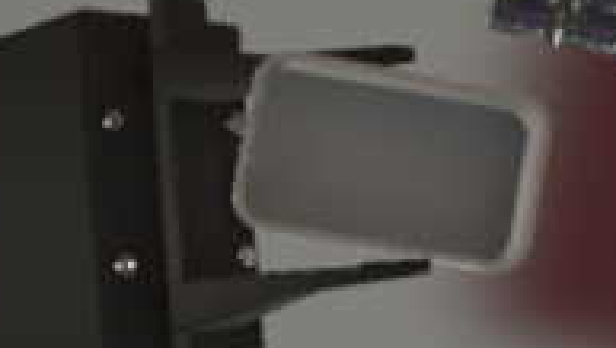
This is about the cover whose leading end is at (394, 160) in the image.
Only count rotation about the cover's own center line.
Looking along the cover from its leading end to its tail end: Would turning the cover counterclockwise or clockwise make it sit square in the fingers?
counterclockwise

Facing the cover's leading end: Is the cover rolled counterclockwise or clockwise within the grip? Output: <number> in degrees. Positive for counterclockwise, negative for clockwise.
-14
